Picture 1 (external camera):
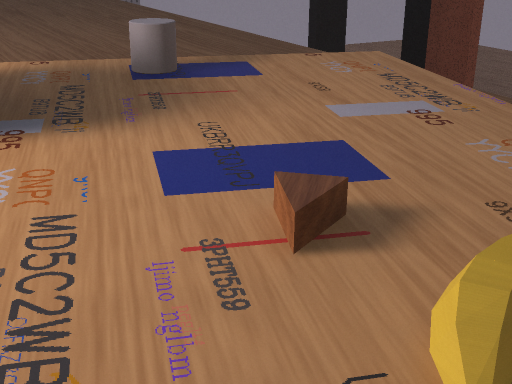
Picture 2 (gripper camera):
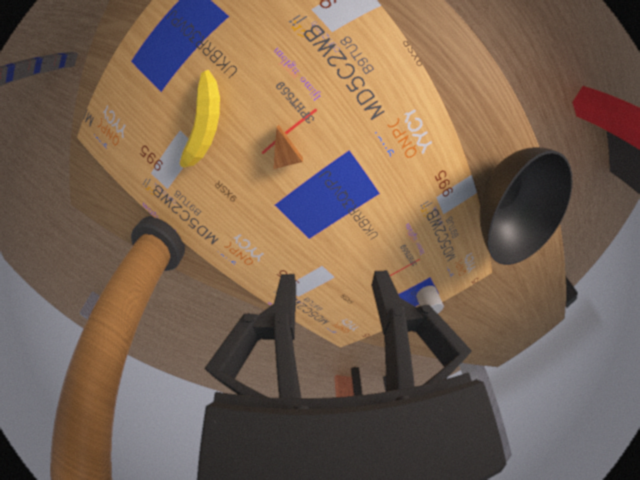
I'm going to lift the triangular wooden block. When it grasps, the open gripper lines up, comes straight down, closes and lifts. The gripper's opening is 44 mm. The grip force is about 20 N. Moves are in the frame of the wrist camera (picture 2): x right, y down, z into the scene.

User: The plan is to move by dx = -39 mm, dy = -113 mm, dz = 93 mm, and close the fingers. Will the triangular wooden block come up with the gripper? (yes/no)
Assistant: yes

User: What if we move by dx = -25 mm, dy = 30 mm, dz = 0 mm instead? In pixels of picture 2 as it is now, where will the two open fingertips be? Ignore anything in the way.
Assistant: (256, 328) and (329, 328)

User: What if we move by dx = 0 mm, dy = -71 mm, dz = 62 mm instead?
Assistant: (303, 183) and (355, 183)

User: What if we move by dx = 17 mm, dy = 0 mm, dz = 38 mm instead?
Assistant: (325, 272) and (383, 269)

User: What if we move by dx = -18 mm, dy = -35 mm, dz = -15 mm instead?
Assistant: (258, 217) and (344, 215)

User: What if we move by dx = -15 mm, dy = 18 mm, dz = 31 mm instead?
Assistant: (279, 297) and (340, 296)

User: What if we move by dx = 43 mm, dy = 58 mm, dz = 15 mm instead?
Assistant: (362, 358) and (420, 350)

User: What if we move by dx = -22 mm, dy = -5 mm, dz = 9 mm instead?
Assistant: (261, 269) and (333, 267)
